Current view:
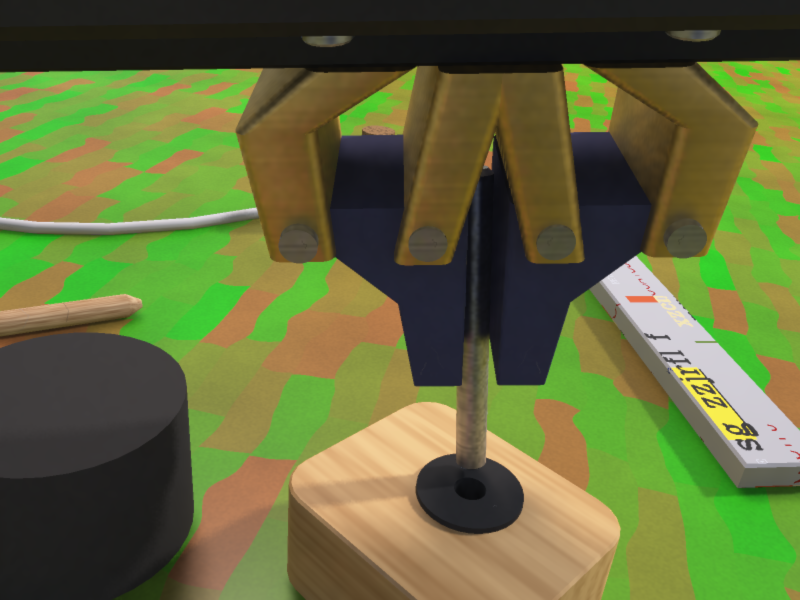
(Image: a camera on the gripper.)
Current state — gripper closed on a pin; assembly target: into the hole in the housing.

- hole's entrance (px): [470, 488]
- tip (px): [470, 464]
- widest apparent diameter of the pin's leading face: 20 px
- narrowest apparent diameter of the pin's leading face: 11 px
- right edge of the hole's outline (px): [486, 491]
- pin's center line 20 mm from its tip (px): [472, 352]
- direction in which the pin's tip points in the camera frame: [0.02, 0.93, 0.37]
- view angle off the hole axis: 49°
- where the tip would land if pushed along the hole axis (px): [469, 472]
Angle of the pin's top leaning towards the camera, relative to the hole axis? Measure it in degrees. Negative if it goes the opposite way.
-6
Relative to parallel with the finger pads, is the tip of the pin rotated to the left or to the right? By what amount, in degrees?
0°
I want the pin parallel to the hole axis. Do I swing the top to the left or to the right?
right
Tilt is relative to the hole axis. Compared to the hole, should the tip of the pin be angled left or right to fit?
Left.
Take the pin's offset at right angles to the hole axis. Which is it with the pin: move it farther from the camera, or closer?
Move it closer to the camera, 3.8 mm.
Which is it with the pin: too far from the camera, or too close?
Too far from the camera, 3.8 mm.
